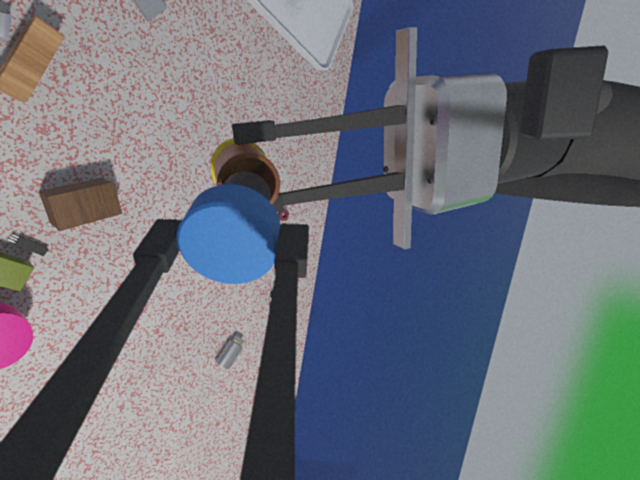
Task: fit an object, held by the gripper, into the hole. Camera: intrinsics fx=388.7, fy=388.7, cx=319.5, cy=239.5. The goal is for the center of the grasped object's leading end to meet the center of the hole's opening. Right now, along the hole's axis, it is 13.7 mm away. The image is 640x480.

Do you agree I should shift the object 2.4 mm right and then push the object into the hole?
Not yet. Swing the object's rear end 16° right and 14° up in the image, pivoting on its tip. Then make that move, and push it straight in.

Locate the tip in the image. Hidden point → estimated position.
(247, 192)

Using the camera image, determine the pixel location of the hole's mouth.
(249, 184)

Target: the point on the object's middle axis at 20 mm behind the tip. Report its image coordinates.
(237, 217)

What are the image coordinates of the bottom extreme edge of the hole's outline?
(251, 210)

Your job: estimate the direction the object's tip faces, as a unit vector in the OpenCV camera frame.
[0.01, -0.56, 0.83]

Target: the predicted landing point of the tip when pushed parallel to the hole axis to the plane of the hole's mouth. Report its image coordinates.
(243, 185)

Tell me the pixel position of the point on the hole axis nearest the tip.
(253, 191)

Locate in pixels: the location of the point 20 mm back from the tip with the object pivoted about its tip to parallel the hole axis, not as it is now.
(253, 205)
